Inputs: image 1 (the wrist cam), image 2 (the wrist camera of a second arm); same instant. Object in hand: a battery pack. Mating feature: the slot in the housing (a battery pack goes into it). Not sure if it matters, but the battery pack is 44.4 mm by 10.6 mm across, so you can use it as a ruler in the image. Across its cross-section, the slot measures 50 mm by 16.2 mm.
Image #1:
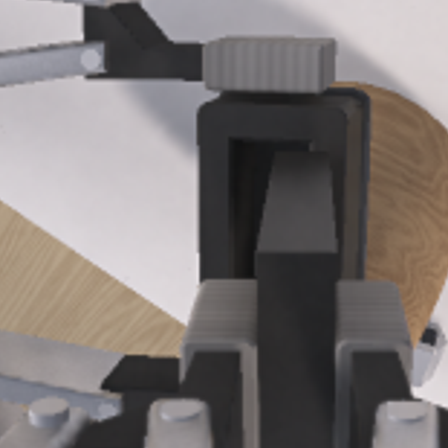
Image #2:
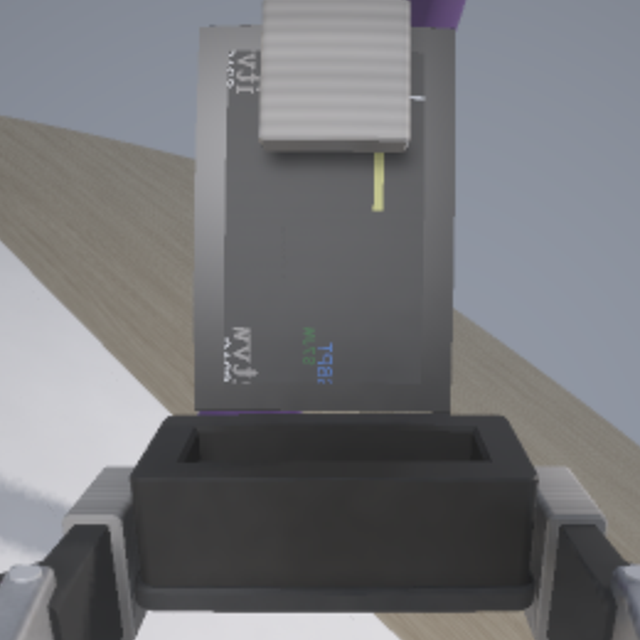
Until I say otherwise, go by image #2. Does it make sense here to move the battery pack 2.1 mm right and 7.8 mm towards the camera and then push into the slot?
Not yet. Tilt the battery pack's back end 11.8 degrees towards the camera, pivoting on its tip. Then make that move, and slide it straight in.
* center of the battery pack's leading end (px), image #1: [301, 257]
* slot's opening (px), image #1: [269, 260]
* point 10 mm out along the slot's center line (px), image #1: [257, 274]
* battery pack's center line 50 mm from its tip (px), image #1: [298, 353]
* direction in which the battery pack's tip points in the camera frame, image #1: [-0.01, -0.38, 0.92]
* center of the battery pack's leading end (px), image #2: [322, 407]
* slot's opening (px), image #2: [334, 442]
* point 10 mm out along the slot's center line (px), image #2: [334, 386]
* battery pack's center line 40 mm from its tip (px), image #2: [325, 184]
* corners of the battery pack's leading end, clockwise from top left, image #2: [194, 410], [203, 404], [442, 406], [450, 413]
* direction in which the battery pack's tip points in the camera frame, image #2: [-0.01, 0.97, 0.24]
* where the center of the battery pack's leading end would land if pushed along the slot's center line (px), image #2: [322, 427]
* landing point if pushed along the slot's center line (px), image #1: [305, 252]

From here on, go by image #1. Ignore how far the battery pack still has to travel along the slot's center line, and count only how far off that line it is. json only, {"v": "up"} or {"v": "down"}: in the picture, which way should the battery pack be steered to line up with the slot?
{"v": "down"}

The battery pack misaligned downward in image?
No

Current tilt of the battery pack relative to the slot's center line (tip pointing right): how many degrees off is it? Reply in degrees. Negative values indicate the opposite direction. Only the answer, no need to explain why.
-11.8

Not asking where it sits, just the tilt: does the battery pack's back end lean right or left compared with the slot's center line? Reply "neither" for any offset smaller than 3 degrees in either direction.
right
